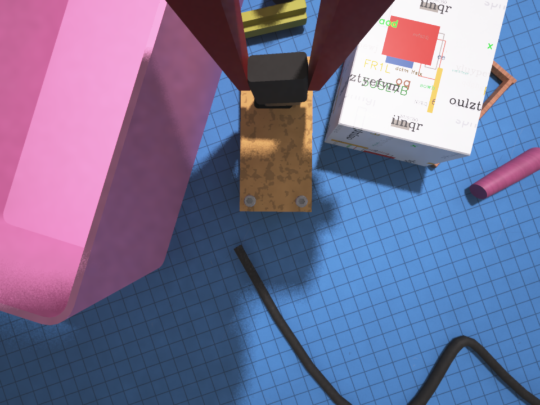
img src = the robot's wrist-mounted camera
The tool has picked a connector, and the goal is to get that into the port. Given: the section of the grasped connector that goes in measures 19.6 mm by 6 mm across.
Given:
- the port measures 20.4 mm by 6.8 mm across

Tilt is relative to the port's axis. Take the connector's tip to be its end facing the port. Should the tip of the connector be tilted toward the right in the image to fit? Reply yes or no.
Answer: no

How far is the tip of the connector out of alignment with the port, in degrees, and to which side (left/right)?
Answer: 6 degrees, right

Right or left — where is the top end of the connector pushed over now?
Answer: It is pushed over to the left.

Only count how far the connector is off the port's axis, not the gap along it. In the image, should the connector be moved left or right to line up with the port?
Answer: Left

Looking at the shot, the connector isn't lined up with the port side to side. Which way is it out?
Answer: Right
